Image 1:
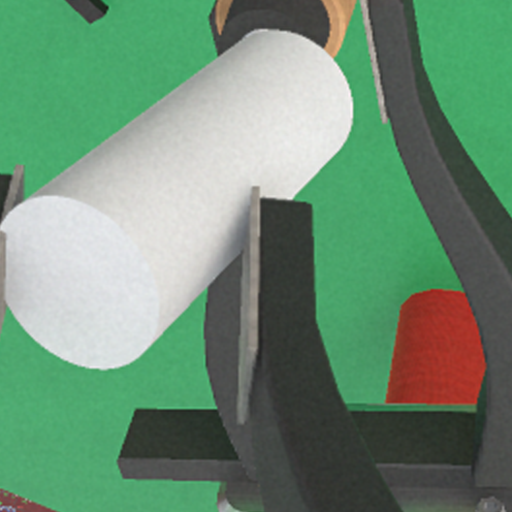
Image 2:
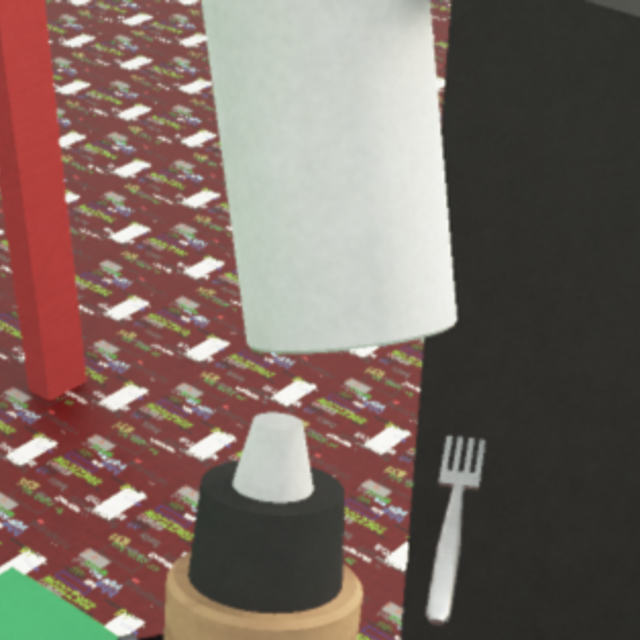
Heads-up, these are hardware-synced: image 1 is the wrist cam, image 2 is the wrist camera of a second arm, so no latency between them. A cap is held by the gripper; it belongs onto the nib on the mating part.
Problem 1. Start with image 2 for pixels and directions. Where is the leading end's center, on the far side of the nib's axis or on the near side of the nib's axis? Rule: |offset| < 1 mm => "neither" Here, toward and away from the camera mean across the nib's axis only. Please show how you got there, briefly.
Image 2: leading end at (351, 334), nib at (278, 421)
Image 1: leading end at (285, 99), nib at (255, 75)
Let g be the gap along the axis, d the offset away from image 2's camera, and s the offset to the right in image 2
s ≈ 5.6 mm
In image 2 it looks 7.8 mm out along the axis: 0.94 g + 0.34 d - 0.01 s = 7.8
In image 1 it looks 1.2 mm out along the axis: 0.51 g - 0.72 d - 0.46 s = 1.2
Solving: g = 8.2 mm, d = 0.5 mm
Answer: neither
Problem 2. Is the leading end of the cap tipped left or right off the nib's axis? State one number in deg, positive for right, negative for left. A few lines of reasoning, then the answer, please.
Leading end at (351, 334)
20 mm back along its center line: (324, 81)
If it were straight, that would be at (377, 83)
The difference has a component of 52.9 px left
At about 12.75 px/mm, that's 52.9 / 12.75 = 4.1 mm
Its tail end leans asin(4.1 / 20) = 12° that way, so its leading end points right
Answer: +12
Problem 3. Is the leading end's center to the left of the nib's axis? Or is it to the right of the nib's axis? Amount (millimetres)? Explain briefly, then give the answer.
Leading end at (351, 334), nib at (278, 421)
Gap along the axis ≈ 8.2 mm
Pushed straight on, it lands at (342, 425)
Its miss has a component of 64.3 px right
Scale that way ≈ 11.56 px/mm
Offset = 64.3 / 11.56 = 5.6 mm
Answer: right, 5.6 mm
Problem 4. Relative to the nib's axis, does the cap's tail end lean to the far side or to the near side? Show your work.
If it were straight, the cap would be seen about 74° from end-on
It's seen about 82° from end-on
Its tail end leans 82 - 74 = 8° to the far side, so its leading end points to the near side
Answer: far side
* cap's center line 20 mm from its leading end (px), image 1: (208, 166)
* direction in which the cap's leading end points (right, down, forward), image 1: [0.44, -0.36, 0.82]
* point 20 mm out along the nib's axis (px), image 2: (297, 184)
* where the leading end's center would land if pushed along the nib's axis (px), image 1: (297, 67)
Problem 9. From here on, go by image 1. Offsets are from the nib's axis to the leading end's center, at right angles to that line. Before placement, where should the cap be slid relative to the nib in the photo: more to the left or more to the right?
It should be slid more to the left.
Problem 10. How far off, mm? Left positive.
-4.5 mm
